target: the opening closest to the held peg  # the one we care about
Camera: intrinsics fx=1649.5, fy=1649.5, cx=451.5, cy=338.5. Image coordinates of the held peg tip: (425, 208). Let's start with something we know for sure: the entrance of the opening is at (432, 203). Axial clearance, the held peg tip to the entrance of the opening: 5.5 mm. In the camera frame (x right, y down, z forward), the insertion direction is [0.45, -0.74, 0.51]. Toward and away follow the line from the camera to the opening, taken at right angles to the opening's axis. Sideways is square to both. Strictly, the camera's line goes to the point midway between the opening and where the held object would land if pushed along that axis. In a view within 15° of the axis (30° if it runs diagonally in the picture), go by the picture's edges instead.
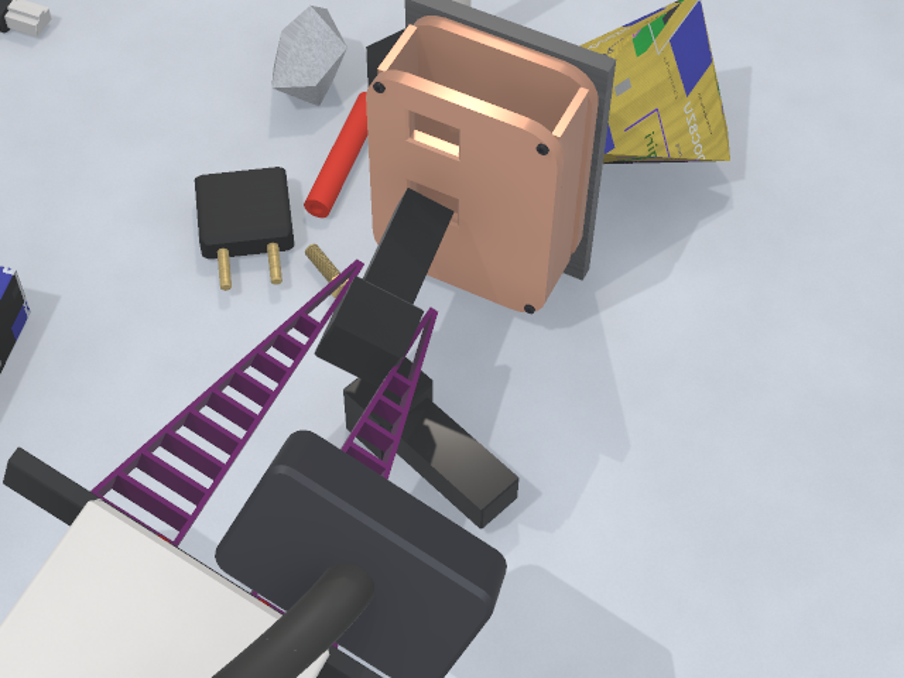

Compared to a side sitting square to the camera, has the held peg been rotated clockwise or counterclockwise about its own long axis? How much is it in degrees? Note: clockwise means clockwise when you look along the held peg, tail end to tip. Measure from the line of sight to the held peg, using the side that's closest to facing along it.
Clockwise, 4 degrees
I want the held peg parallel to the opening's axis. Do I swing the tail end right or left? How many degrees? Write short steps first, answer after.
Tip at (425, 208)
50 mm back along its center line: (374, 319)
If it were straight, that would be at (357, 312)
The difference has a component of 18.2 px right
At about 3.02 px/mm, that's 18.2 / 3.02 = 6.0 mm
Its tail end leans asin(6.0 / 50) = 7° that way, so its tip points left
Final answer: Left, 7 degrees
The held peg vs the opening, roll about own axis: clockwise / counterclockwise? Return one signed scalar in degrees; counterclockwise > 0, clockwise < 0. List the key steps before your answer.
Across its tip, its midline runs from (404, 197) to (447, 219)
Matched to the opening, that would run from (402, 201) to (448, 214)
So it's rolled about 20° clockwise
Final answer: -20
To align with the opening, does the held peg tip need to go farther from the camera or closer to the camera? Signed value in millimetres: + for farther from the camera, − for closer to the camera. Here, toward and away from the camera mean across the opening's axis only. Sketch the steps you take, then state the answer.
Tip at (425, 208), opening at (432, 203)
Gap along the axis ≈ 5.5 mm
Pushed straight in, it lands at (432, 197)
Its miss has a component of 5.2 px closer to the camera
Scale that way ≈ 1.61 px/mm
Offset = 5.2 / 1.61 = 3.2 mm
Final answer: 3.2
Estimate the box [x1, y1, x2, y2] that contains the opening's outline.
[408, 181, 456, 225]
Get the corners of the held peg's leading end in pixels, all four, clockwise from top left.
(409, 188), (452, 210), (441, 228), (398, 206)
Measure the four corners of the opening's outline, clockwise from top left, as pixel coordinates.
(408, 181), (456, 200), (456, 225), (409, 206)
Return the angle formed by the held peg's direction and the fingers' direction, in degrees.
7 degrees
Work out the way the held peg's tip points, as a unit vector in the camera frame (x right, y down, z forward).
[0.33, -0.78, 0.53]
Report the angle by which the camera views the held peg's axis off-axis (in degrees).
54 degrees
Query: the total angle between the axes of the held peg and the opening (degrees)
7 degrees
